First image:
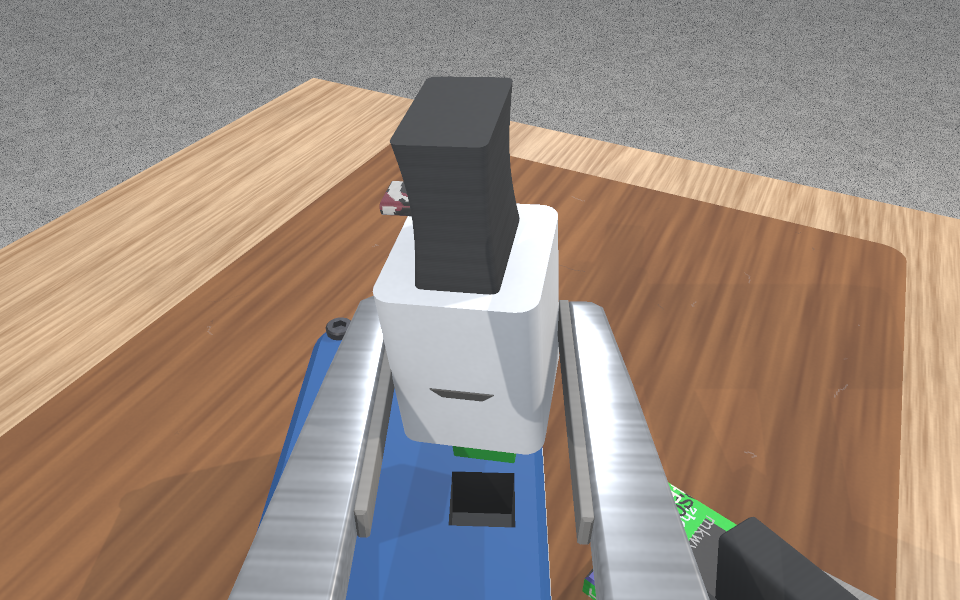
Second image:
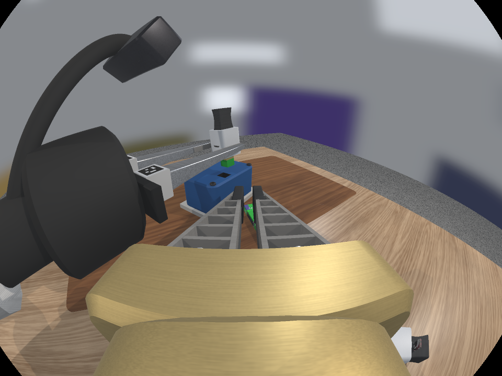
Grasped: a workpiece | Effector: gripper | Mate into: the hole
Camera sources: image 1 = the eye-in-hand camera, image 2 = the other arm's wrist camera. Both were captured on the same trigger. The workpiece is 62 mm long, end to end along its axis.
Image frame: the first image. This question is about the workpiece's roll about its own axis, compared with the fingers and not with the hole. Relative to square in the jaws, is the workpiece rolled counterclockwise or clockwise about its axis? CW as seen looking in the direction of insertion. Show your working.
Across its lower end, its midline runs from (462, 433) to (518, 439)
Square in the fingers, that would run from (461, 437) to (518, 435)
So it's rolled about 10° clockwise
Answer: Clockwise
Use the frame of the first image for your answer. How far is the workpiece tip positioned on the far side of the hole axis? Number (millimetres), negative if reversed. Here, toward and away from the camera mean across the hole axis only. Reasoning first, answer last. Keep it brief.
The first image: lower end at (490, 436), hole at (482, 498)
The second image: lower end at (227, 165), hole at (224, 175)
Let g be the gap along the axis, d the offset away from the first image's camera, and s the offset to the right in the first image
s ≈ 1.0 mm
In the first image it looks 10.4 mm out along the axis: 0.59 g + 0.81 d = 10.4
In the second image it looks 10.4 mm out along the axis: 0.92 g + 0.3 d - 0.24 s = 10.4
Solving: g = 9.7 mm, d = 5.8 mm
Answer: +5.8
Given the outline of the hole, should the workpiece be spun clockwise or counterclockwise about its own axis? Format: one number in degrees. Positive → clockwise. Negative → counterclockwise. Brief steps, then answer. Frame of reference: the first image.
Across its lower end, its midline runs from (462, 433) to (518, 439)
Matched to the hole, that would run from (461, 437) to (518, 435)
So it's rolled about 10° clockwise
Answer: -10
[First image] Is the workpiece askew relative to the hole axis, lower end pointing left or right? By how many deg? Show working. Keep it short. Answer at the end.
Lower end at (490, 436)
50 mm back along its center line: (463, 192)
If it were straight, that would be at (499, 183)
The difference has a component of 35.0 px left
At about 7.65 px/mm, that's 35.0 / 7.65 = 4.6 mm
Its rear end leans asin(4.6 / 50) = 5° that way, so its lower end points right
Answer: Right, 5°
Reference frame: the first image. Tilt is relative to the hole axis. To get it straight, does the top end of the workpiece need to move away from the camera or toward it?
Away
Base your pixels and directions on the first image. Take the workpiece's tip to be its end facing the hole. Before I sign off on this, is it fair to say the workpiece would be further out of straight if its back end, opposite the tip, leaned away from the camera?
No
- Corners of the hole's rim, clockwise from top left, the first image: (452, 471), (514, 473), (515, 527), (448, 525)
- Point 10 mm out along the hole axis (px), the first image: (483, 461)
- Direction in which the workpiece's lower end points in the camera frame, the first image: [0.08, 0.76, 0.64]
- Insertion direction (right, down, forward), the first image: [-0.01, 0.79, 0.61]
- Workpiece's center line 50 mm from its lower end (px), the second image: (222, 119)
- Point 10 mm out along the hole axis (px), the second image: (223, 166)
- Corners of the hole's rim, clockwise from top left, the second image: (216, 175), (223, 172), (231, 174), (224, 177)
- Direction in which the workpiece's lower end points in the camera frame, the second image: [0.07, 0.90, 0.44]
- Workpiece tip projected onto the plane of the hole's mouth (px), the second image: (227, 173)
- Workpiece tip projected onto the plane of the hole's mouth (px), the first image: (488, 471)
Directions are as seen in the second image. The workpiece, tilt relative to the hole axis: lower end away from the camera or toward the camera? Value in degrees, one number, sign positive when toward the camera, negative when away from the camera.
+1
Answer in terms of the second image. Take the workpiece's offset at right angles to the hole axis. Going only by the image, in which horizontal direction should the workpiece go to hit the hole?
Leftward
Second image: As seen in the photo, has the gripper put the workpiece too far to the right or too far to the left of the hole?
It has put it too far to the right.
